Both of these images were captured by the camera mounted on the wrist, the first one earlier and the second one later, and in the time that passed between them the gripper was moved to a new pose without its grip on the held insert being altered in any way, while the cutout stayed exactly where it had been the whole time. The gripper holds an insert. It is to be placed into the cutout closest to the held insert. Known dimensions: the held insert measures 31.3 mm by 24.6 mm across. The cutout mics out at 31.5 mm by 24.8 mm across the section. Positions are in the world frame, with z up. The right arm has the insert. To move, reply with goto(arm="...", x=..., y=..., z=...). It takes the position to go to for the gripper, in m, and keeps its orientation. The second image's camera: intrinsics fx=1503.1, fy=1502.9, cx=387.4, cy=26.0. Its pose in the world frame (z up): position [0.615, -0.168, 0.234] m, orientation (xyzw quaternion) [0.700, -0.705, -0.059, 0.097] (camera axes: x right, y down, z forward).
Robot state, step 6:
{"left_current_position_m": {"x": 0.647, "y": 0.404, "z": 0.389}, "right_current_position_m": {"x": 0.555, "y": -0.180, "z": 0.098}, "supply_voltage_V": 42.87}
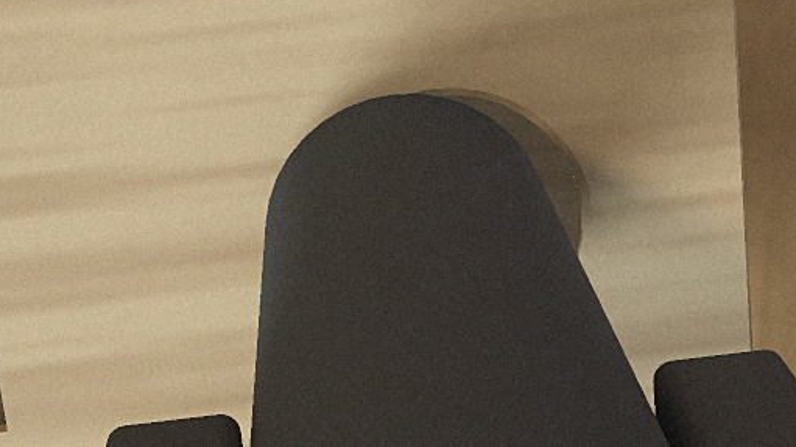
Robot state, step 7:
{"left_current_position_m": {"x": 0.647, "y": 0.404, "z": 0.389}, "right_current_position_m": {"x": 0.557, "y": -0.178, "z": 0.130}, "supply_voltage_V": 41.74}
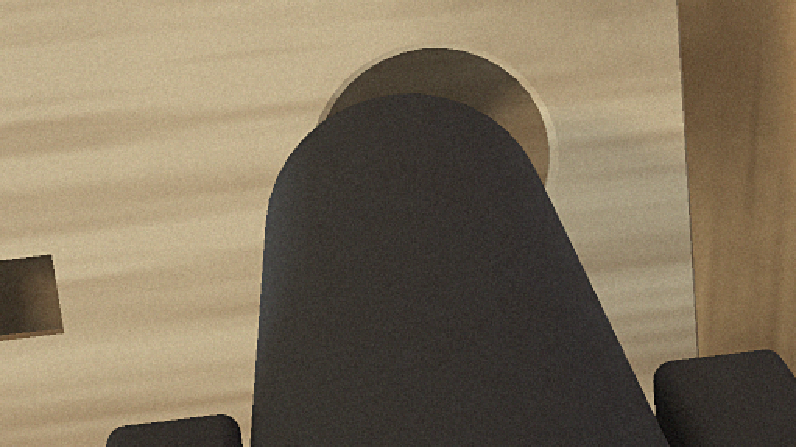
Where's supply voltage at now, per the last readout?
41.74 V

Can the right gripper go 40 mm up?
goto(arm="right", x=0.557, y=-0.178, z=0.170)
